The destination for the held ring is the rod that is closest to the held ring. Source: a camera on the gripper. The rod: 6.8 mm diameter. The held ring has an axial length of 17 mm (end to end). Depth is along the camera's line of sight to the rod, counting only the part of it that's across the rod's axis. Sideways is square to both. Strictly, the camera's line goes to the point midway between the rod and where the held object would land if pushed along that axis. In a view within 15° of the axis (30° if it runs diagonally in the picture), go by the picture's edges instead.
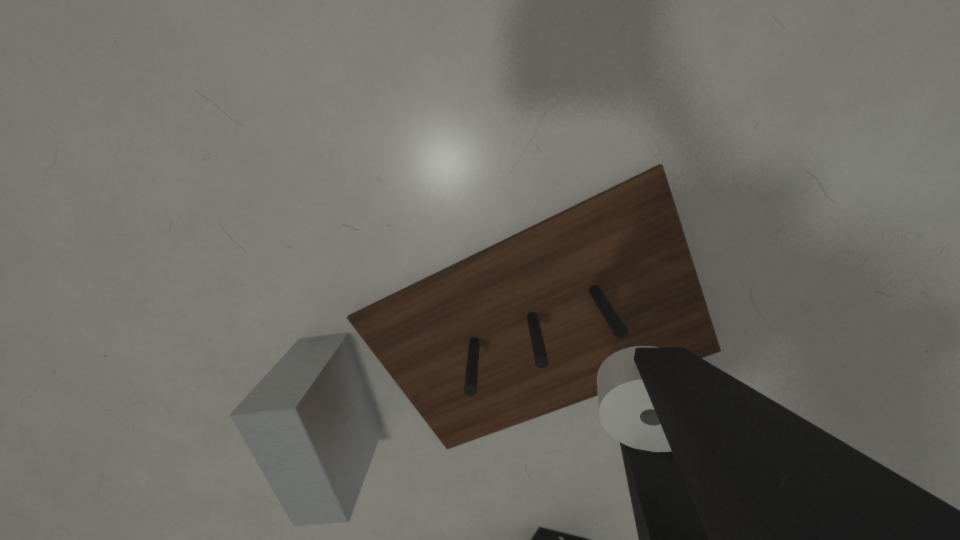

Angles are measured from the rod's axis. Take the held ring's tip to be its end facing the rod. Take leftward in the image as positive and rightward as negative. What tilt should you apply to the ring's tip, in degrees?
13°
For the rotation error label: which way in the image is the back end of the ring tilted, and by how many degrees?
Left, 13°
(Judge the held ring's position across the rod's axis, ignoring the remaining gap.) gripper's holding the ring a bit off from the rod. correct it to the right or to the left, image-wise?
to the right
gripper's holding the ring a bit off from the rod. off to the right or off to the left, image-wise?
to the left
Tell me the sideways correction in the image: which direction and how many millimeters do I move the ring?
Right, 2.6 mm
